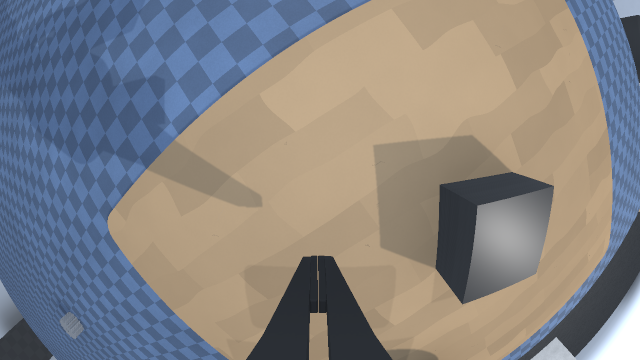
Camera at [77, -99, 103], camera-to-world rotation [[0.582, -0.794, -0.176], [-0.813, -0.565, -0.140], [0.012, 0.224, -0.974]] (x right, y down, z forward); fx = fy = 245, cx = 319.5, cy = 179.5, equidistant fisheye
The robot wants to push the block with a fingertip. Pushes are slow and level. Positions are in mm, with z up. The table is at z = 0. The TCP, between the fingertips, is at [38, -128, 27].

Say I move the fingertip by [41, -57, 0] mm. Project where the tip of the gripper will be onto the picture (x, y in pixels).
[482, 247]

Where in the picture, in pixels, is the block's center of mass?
[494, 232]

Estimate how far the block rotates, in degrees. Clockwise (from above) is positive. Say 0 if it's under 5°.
0
